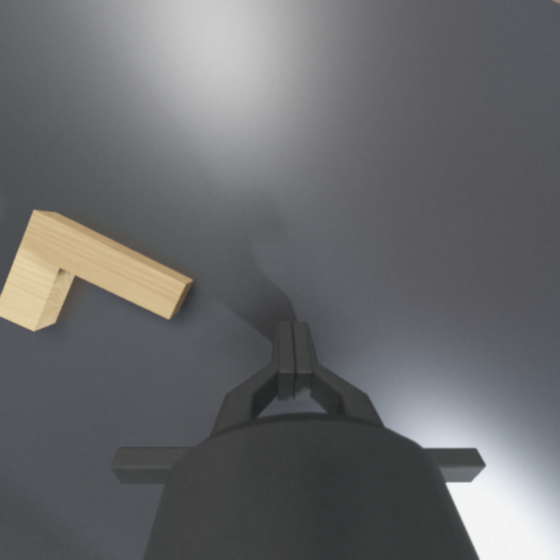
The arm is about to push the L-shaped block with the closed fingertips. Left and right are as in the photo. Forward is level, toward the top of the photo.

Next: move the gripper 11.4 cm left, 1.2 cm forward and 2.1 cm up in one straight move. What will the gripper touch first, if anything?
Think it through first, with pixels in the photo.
Path of the gripper's tip: [291, 335] to [17, 327]
Height above the table: 0.4 cm to 2.6 cm
Nothing is in the way.
Answer: Nothing

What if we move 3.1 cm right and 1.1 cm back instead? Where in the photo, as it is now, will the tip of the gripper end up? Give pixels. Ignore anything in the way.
[350, 355]

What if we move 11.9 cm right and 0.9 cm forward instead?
[523, 315]
